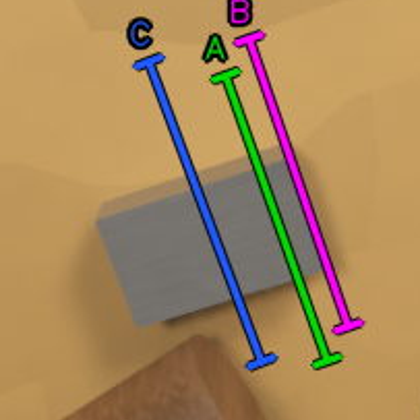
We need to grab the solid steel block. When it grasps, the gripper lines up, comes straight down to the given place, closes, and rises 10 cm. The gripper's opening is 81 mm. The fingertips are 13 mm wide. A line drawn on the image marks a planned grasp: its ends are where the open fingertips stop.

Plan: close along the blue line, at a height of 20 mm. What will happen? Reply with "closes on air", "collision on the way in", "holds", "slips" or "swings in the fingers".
closes on air
